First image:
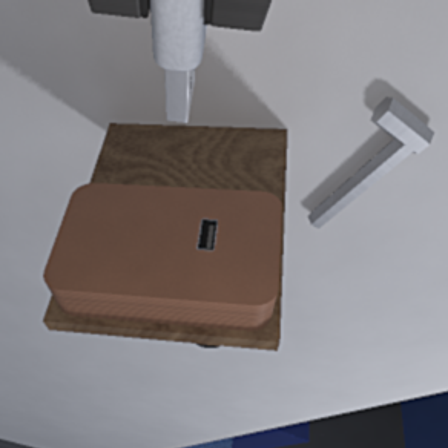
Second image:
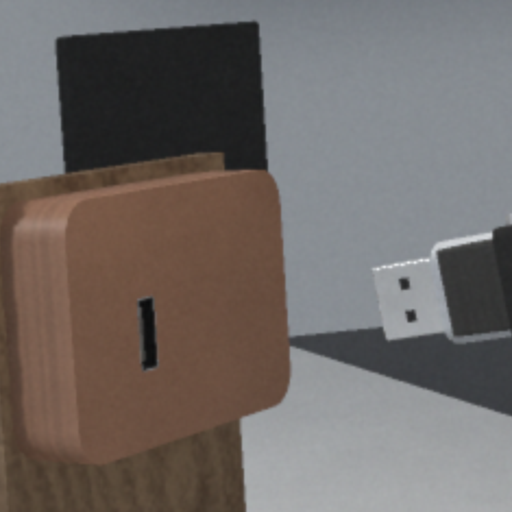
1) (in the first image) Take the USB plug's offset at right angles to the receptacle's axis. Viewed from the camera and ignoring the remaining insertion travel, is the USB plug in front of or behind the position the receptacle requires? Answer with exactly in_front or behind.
in_front
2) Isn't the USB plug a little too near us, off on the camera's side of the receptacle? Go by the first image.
Yes
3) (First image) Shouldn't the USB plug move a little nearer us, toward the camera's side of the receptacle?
No
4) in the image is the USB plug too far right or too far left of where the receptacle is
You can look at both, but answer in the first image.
too far left
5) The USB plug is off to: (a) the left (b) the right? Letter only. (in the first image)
a
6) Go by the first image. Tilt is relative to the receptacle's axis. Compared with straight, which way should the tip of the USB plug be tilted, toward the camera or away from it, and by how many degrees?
Toward the camera, 10.0°
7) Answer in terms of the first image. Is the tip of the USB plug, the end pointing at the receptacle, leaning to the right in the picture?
No
